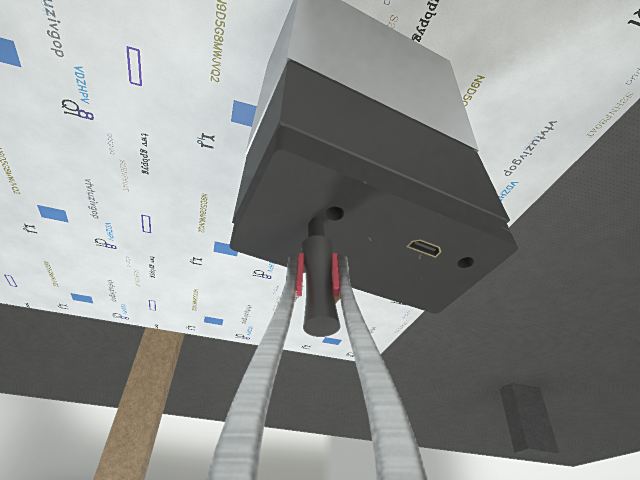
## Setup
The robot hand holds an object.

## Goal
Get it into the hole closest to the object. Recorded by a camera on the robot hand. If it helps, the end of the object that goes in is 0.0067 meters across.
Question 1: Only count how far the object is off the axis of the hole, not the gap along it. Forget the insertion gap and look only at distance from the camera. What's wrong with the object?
Too far from the camera.

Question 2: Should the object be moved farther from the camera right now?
No

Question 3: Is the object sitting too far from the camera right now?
Yes

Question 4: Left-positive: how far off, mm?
8.0 mm

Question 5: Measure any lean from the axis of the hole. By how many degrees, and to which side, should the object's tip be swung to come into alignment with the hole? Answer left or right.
3 degrees, right

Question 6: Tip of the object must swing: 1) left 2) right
2

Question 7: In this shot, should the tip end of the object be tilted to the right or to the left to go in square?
It should be tilted to the right.
